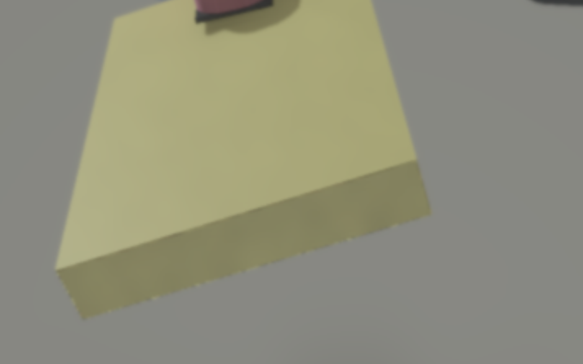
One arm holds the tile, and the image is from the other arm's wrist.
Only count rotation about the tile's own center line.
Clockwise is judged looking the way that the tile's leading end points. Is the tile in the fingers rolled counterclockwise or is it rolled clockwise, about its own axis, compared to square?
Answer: Clockwise

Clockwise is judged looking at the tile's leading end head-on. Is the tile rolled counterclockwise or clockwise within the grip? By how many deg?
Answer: Counterclockwise, 5.1°

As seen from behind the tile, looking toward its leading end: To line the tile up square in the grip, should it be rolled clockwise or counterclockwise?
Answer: Counterclockwise

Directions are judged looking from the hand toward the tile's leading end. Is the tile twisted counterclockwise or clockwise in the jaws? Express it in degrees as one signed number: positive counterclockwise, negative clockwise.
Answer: -5.1
